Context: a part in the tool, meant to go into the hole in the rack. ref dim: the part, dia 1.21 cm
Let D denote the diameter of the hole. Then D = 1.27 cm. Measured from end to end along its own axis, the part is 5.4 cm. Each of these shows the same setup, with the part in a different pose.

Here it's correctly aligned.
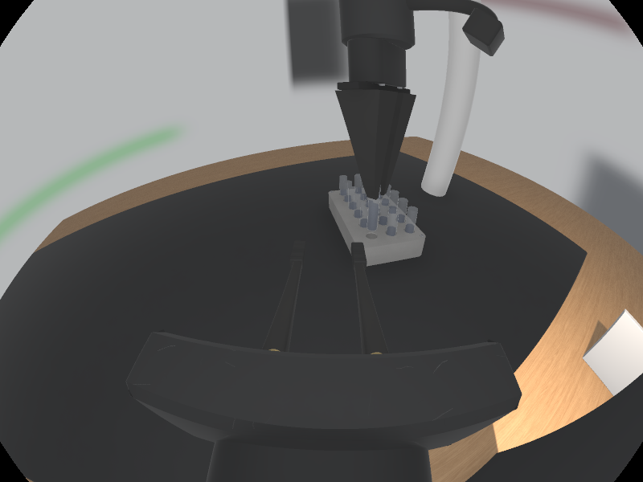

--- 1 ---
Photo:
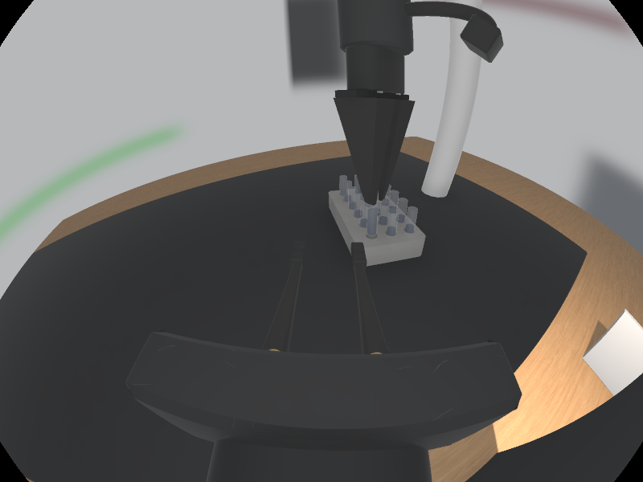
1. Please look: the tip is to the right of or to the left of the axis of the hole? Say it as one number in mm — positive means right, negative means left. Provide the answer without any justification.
0.0
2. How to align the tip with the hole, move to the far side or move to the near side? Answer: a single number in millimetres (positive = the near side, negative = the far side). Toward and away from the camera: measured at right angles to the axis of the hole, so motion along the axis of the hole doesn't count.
0.1
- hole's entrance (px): [371, 235]

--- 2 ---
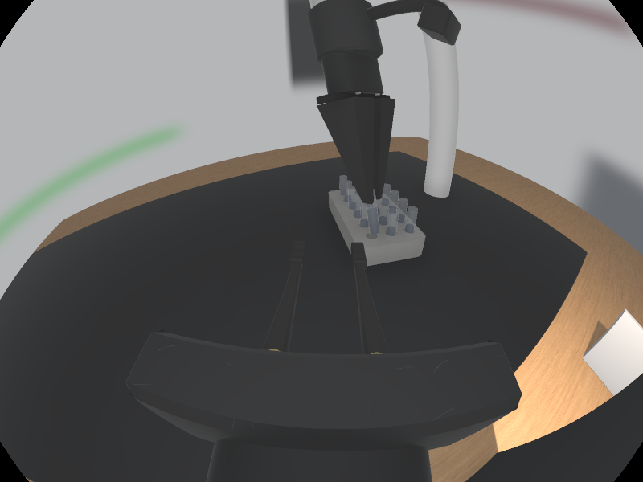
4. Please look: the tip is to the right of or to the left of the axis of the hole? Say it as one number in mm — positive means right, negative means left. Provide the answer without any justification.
3.6
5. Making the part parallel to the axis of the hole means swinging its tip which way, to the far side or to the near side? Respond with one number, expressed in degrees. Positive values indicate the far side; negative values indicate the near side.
0
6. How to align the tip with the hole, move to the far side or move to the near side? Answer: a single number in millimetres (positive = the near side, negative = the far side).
4.5
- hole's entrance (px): [371, 235]
